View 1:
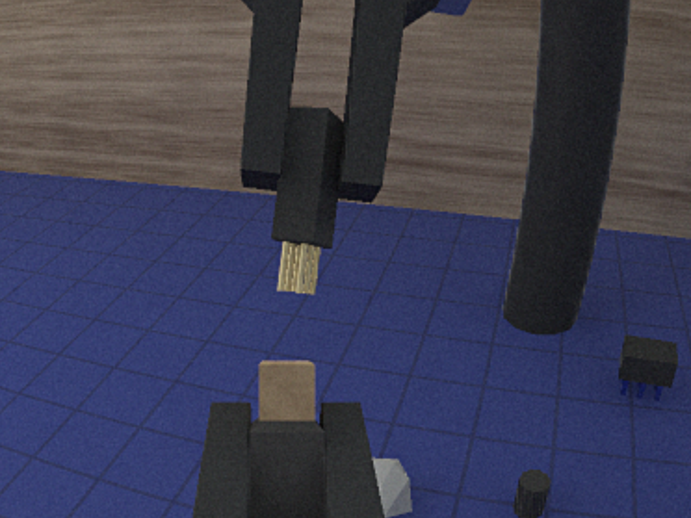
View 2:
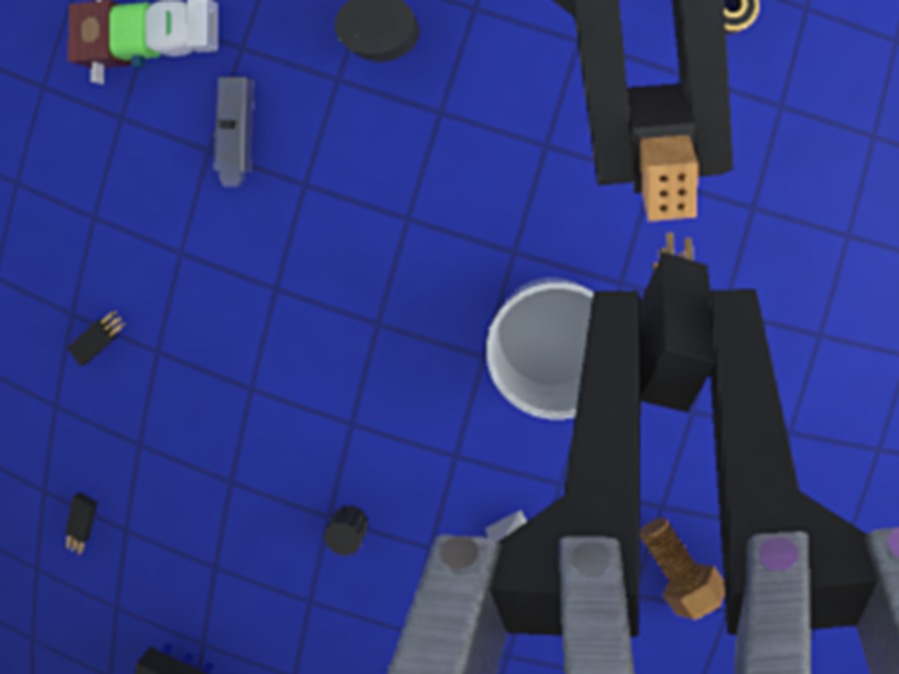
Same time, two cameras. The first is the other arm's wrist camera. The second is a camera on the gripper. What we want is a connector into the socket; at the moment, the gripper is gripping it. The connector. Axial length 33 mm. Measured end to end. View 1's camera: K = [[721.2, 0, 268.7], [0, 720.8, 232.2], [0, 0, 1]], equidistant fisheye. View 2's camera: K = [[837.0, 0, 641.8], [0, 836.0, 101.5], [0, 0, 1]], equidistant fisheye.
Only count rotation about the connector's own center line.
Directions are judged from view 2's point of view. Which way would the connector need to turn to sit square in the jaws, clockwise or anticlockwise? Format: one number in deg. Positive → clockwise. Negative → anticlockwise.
-21

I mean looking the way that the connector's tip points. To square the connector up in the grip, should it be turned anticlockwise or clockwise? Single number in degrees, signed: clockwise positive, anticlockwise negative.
-21

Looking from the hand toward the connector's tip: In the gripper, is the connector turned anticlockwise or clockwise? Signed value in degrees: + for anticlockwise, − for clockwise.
-21
